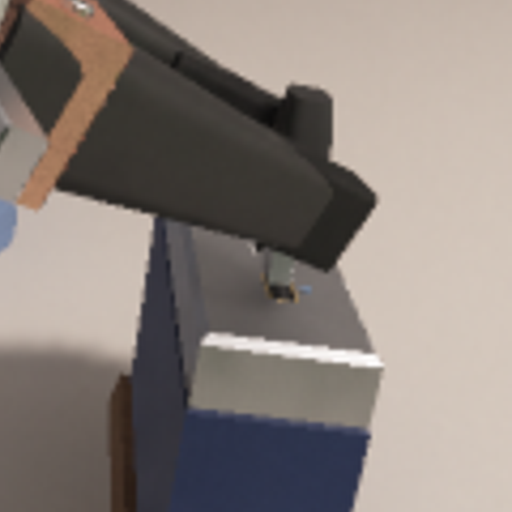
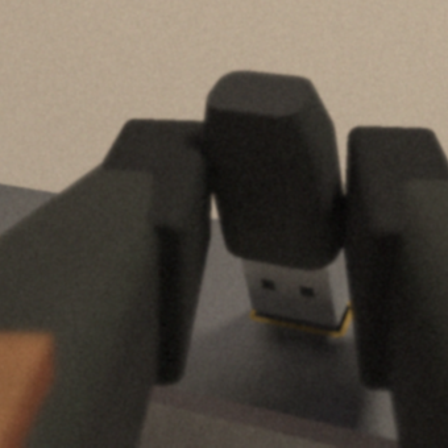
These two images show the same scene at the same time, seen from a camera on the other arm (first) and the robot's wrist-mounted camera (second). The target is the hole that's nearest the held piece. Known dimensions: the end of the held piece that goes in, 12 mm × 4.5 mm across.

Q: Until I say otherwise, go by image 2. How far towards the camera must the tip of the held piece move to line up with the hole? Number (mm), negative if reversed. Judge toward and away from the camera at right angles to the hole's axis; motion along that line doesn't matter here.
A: -1
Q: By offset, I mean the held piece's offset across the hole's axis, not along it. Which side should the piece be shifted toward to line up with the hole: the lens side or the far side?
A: the far side
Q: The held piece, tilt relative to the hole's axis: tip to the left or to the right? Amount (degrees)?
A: 0.0 degrees
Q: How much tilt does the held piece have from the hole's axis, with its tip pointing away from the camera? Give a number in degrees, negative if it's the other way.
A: 0.0
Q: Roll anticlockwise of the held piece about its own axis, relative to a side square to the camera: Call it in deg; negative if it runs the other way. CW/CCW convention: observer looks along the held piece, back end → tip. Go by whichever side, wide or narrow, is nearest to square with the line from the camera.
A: -28.5
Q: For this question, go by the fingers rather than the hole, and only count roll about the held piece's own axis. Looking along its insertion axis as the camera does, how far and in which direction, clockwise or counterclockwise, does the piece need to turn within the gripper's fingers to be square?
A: It needs to turn 20.2° counterclockwise in the fingers.
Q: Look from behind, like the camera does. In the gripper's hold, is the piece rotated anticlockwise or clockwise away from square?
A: It's rotated clockwise by 20.2 degrees.
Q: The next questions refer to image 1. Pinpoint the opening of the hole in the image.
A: (279, 287)
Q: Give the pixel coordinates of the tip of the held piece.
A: (275, 274)
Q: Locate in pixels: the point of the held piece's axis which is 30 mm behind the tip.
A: (305, 117)
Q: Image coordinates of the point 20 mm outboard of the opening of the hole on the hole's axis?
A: (299, 186)
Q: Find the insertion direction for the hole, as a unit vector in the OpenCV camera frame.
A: [-0.20, 0.88, 0.44]
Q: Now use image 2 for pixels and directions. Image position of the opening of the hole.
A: (302, 311)
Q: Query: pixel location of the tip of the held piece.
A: (299, 305)
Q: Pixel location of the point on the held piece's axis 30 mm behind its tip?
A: (265, 123)
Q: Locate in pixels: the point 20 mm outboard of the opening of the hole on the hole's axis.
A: (281, 198)
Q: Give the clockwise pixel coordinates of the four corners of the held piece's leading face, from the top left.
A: (263, 285), (348, 301), (337, 328), (250, 310)
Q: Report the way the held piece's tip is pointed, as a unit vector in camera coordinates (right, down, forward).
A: [0.12, 0.83, 0.54]
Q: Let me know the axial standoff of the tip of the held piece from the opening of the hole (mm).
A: 3 mm
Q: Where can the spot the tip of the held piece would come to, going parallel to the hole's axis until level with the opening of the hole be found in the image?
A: (302, 320)
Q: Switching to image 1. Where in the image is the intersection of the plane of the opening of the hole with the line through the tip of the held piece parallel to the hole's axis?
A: (272, 287)
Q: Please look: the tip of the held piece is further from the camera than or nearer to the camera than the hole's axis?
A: Nearer
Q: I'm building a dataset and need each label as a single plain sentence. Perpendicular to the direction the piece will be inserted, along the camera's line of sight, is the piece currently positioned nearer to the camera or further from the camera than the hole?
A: It is positioned nearer to the camera.
